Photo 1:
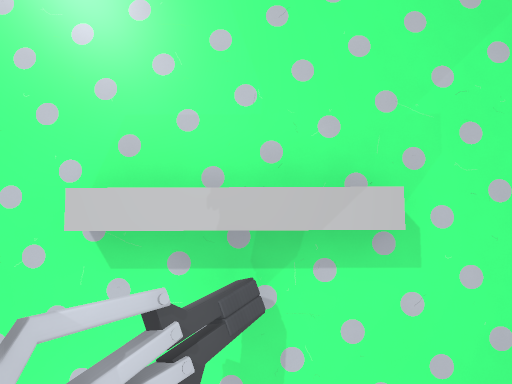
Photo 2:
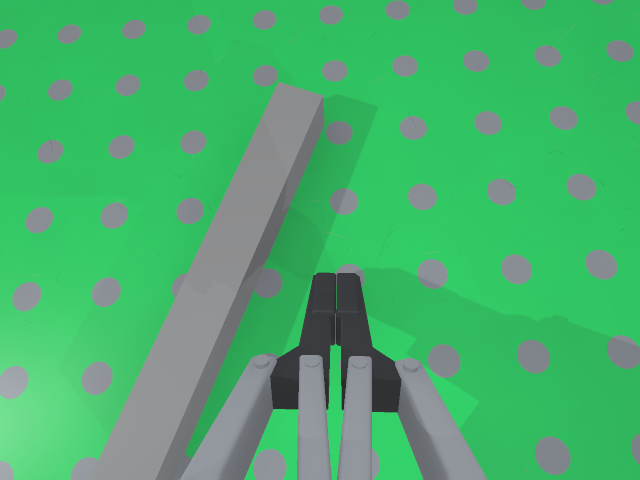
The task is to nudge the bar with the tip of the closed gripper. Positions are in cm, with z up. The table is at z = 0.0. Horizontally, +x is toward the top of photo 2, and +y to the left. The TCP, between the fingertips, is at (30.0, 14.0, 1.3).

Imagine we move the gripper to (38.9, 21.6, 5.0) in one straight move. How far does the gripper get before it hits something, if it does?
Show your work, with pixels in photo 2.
Path of the gripper's tip: (336, 288) to (150, 63)
Height above the table: 1.3 cm to 5.0 cm
After 3.3 cm, a finger hits the bar at (265, 225).
Answer: About 3.3 cm
